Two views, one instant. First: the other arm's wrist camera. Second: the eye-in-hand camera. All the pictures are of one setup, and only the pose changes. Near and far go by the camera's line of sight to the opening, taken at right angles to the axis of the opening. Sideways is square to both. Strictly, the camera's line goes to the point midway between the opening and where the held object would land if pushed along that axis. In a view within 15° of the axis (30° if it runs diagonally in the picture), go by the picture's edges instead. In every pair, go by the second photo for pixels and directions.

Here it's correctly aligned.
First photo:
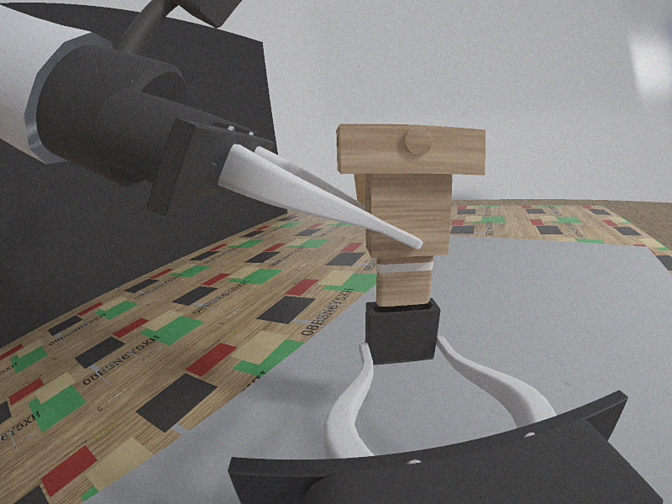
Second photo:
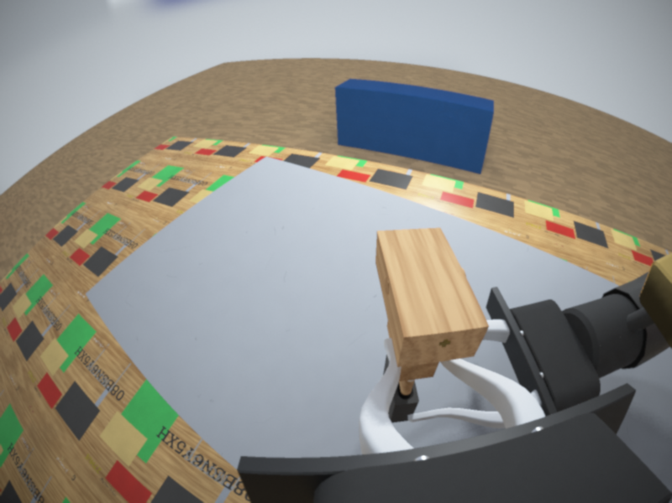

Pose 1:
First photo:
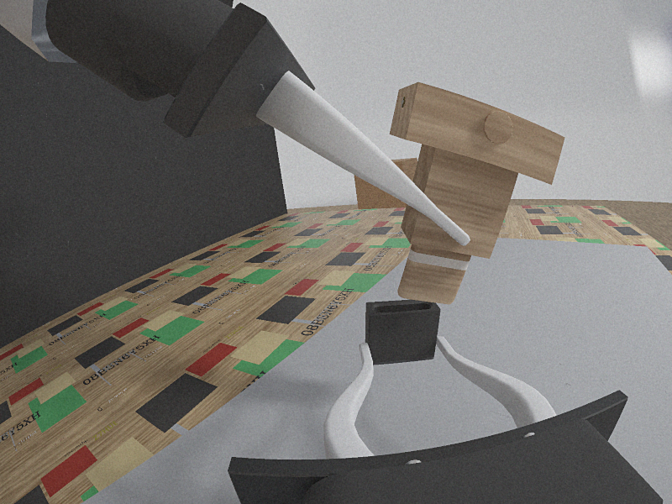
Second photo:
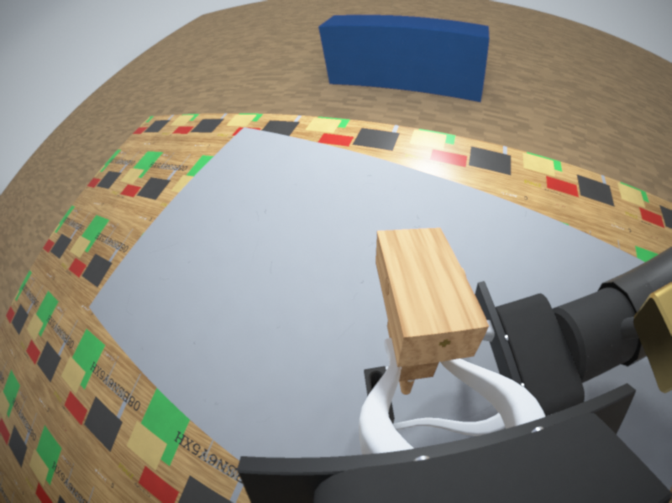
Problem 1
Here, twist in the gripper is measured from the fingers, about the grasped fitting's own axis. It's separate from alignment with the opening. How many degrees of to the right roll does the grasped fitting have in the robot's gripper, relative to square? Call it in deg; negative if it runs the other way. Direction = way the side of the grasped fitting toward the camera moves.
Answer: 0

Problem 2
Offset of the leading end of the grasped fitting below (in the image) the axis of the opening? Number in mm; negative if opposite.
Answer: -7.4

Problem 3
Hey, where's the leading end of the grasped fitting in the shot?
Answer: (402, 375)

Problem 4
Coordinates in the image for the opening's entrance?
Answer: (378, 394)

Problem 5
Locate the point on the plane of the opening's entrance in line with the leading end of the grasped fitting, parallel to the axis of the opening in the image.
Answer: (401, 380)

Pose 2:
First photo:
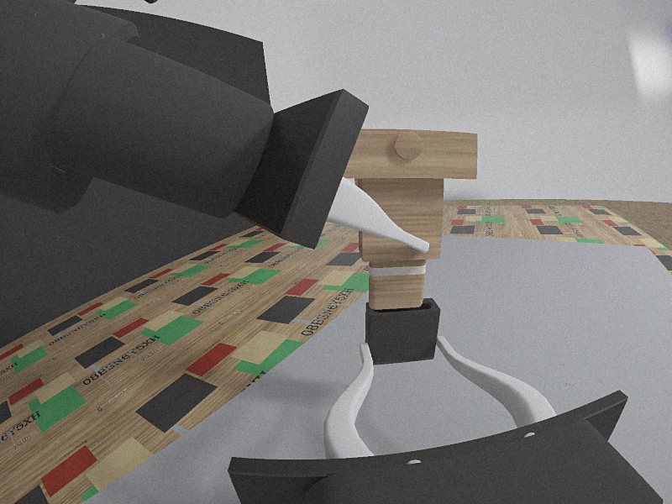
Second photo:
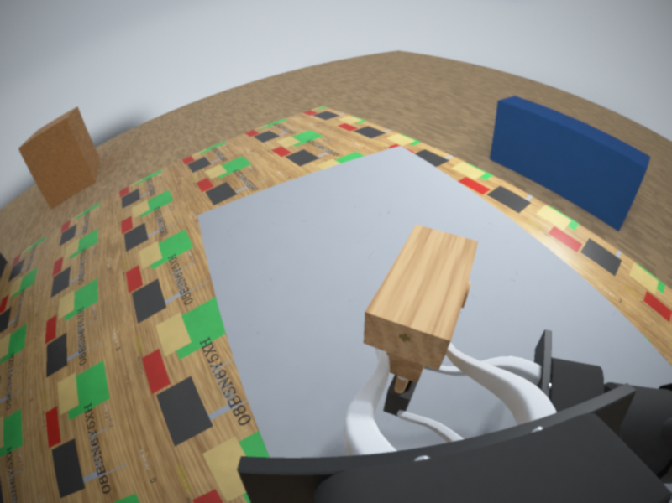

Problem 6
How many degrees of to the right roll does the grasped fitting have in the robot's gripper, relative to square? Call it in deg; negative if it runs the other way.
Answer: -31

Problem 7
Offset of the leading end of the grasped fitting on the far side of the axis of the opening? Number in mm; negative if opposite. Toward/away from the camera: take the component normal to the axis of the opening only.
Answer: -3.2

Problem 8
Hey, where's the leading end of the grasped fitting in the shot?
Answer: (405, 375)

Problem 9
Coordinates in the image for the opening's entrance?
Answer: (408, 371)

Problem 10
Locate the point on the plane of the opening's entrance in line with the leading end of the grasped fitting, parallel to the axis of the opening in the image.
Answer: (405, 375)

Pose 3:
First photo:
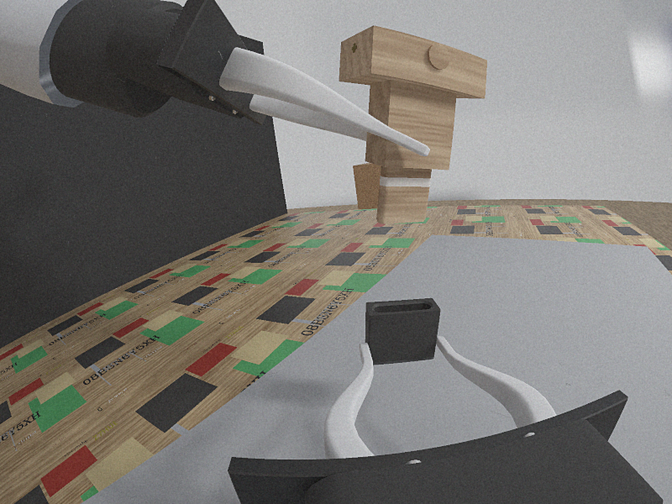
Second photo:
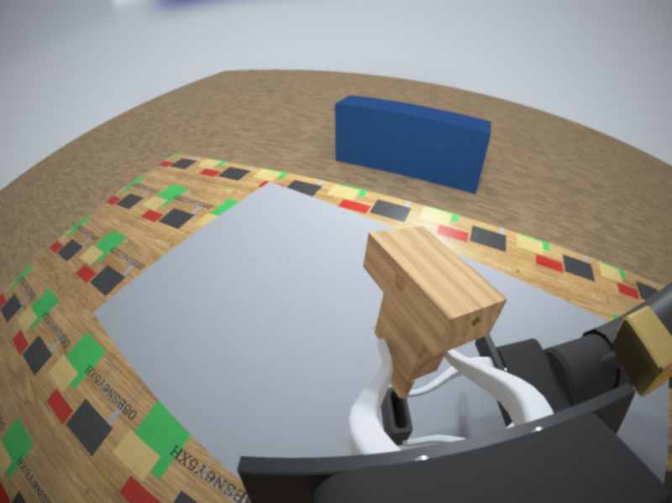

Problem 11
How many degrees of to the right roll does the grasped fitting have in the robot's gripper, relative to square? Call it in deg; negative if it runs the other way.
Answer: 19

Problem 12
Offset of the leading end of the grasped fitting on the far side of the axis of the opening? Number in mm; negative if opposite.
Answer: -4.0

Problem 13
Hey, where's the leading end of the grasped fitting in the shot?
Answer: (393, 381)

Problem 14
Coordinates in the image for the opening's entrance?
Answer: (398, 408)

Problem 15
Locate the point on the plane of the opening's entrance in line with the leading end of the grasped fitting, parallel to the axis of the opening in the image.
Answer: (384, 410)
